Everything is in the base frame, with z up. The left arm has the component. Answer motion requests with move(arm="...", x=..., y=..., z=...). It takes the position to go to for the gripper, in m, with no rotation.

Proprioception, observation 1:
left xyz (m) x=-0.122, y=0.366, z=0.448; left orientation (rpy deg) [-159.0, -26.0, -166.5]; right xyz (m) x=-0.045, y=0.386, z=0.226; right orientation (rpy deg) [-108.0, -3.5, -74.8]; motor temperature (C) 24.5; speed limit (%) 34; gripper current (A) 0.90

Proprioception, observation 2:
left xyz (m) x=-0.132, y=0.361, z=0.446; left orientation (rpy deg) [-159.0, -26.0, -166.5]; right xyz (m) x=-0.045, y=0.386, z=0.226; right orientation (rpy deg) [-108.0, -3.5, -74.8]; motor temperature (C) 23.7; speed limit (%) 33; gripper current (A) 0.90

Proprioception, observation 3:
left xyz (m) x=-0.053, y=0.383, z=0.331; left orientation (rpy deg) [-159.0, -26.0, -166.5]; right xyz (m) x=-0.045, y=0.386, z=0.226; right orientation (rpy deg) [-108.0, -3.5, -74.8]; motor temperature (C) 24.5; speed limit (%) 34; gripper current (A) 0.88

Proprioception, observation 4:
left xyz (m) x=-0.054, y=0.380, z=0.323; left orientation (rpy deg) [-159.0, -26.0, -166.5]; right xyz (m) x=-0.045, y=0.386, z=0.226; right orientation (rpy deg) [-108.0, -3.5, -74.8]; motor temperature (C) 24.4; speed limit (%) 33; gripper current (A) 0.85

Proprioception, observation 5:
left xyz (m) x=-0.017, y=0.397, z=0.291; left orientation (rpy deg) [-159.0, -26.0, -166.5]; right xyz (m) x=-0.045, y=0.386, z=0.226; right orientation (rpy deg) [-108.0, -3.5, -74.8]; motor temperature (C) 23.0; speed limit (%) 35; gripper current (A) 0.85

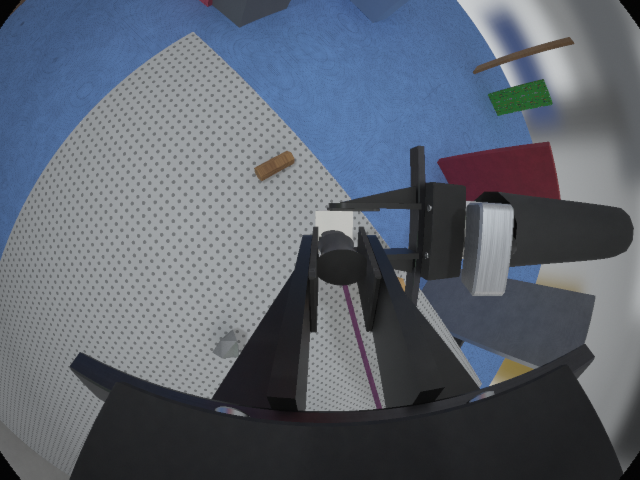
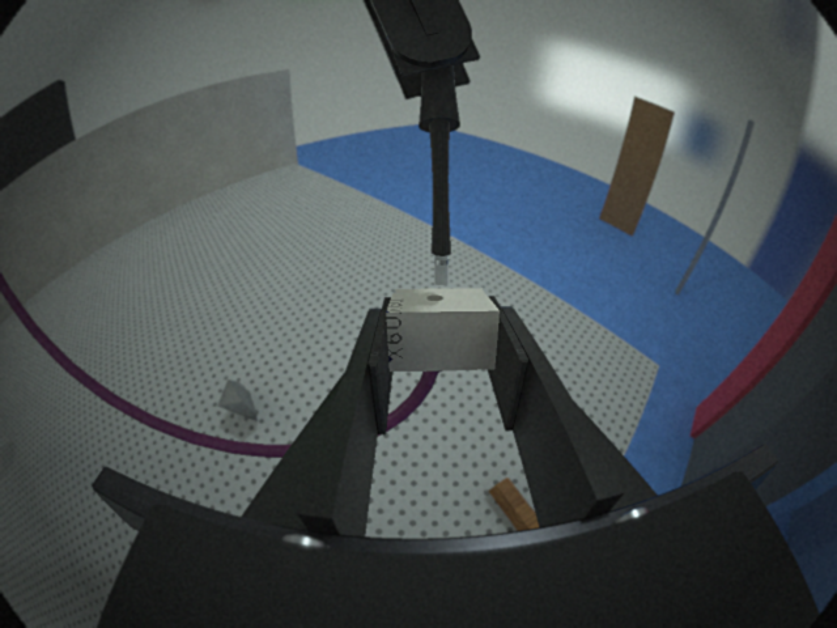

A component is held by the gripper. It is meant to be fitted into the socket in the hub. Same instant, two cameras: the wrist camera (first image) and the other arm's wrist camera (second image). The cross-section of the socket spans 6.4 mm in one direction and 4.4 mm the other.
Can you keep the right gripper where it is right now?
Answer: move(arm="right", x=-0.045, y=0.386, z=0.226)
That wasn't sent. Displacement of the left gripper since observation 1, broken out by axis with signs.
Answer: x=0.105, y=0.031, z=-0.157
